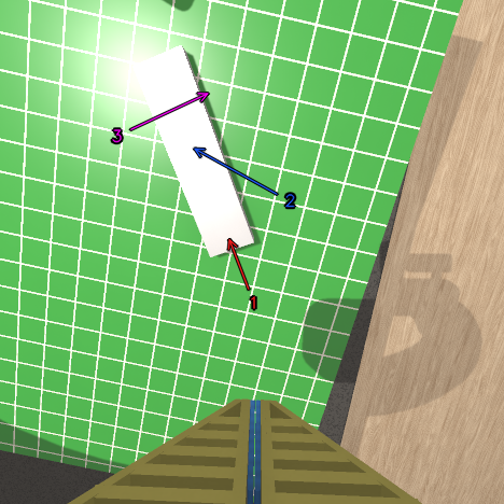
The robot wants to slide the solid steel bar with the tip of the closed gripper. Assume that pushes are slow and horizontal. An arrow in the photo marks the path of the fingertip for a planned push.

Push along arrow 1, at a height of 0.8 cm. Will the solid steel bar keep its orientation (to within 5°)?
Yes

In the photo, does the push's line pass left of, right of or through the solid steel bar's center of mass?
Through it

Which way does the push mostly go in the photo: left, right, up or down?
up
